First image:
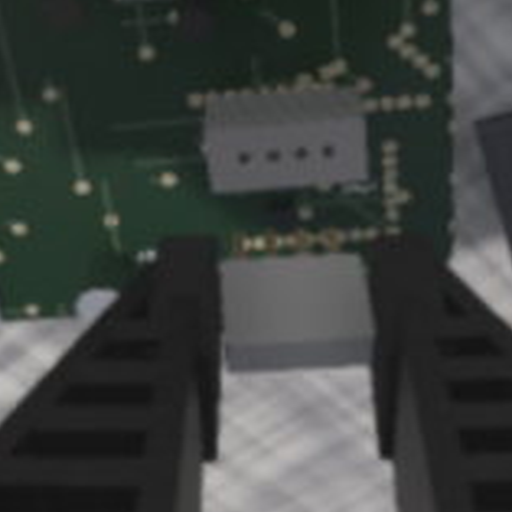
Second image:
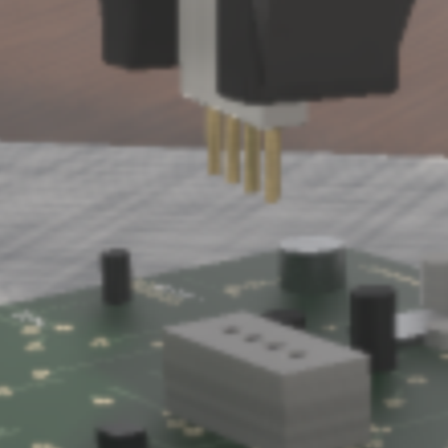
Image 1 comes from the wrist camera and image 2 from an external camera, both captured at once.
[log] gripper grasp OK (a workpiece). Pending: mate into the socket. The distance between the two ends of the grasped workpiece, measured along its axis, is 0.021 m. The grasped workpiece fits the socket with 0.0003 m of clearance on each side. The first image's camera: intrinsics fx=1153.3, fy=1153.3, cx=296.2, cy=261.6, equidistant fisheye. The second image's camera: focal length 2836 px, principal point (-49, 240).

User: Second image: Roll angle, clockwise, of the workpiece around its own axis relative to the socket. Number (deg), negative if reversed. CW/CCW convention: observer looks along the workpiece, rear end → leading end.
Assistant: 5
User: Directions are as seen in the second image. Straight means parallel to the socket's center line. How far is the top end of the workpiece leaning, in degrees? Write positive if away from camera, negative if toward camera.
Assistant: -3°
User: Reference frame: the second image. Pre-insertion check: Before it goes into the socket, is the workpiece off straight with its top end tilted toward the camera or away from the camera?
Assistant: Its top end is tilted 3° toward the camera.
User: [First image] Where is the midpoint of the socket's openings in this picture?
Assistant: (286, 156)
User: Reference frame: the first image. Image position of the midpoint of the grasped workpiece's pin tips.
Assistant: (284, 233)
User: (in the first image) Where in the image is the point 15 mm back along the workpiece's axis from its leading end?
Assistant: (295, 318)
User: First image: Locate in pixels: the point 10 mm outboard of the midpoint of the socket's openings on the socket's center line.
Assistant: (288, 202)
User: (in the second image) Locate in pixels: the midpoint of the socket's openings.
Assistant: (262, 341)
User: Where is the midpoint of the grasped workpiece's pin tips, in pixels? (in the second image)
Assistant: (242, 186)
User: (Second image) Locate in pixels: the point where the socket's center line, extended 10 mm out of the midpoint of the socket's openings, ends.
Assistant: (258, 234)
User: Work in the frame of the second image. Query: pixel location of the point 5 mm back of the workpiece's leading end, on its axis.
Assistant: (242, 132)
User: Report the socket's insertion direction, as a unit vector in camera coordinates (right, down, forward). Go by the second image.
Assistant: [0.06, 0.97, 0.23]
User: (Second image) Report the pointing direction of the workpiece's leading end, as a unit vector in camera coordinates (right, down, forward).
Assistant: [0.03, 0.96, 0.29]
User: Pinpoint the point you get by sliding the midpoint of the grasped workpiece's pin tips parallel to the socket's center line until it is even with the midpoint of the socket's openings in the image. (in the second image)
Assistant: (248, 342)
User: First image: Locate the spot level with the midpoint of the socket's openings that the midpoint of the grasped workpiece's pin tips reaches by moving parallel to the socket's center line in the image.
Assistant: (282, 164)
